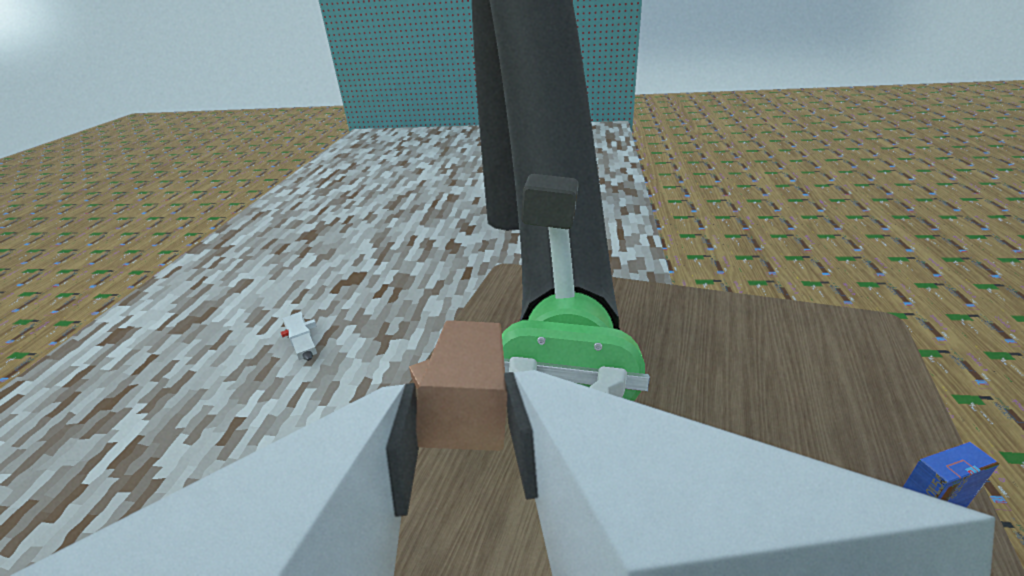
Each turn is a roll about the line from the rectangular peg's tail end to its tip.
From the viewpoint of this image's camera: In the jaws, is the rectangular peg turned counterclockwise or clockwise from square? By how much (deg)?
8 degrees clockwise
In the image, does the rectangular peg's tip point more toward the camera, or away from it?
away
